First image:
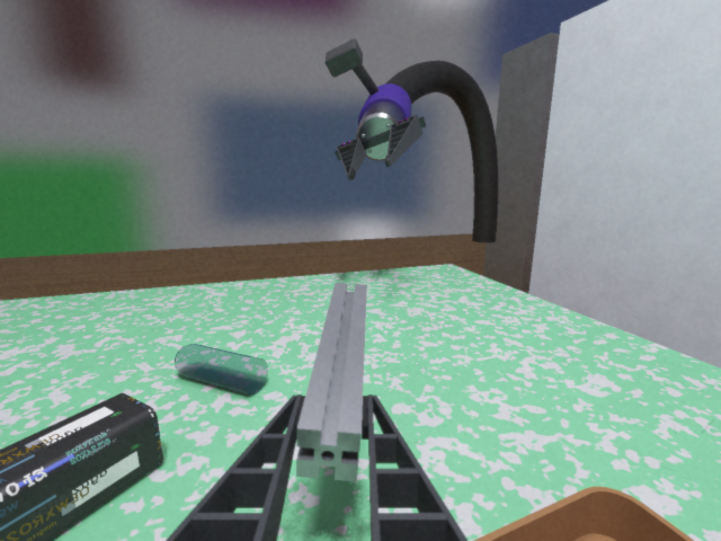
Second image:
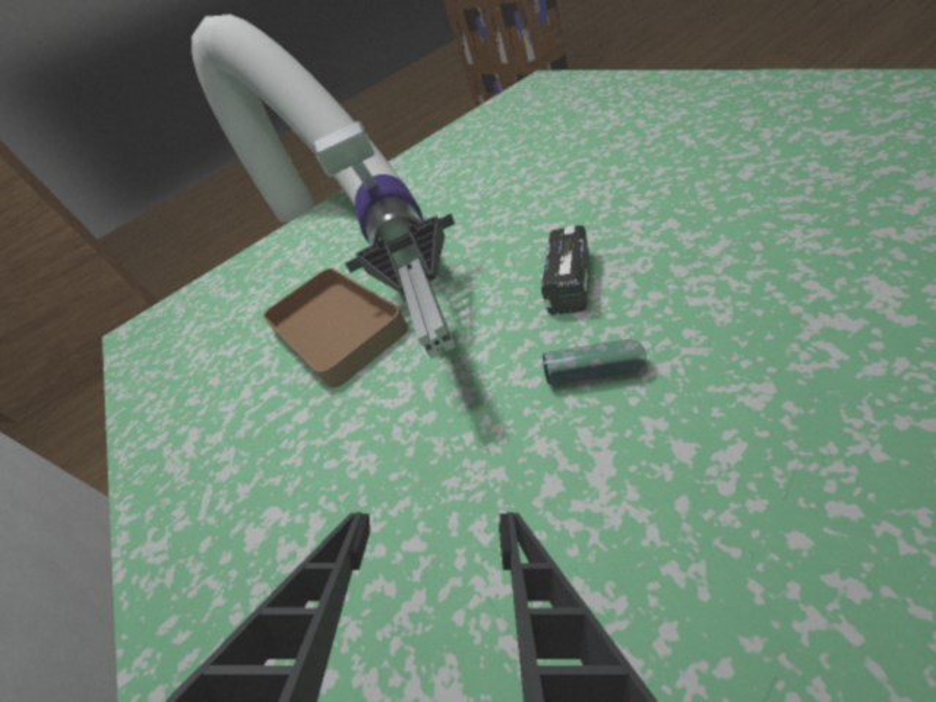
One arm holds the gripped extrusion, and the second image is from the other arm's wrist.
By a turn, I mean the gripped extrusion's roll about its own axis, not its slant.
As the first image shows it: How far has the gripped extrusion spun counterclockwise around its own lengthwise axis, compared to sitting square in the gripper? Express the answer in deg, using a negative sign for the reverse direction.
-4

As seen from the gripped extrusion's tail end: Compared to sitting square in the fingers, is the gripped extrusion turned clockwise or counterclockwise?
clockwise

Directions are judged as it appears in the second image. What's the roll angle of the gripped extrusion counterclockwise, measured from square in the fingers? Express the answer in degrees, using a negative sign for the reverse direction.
4
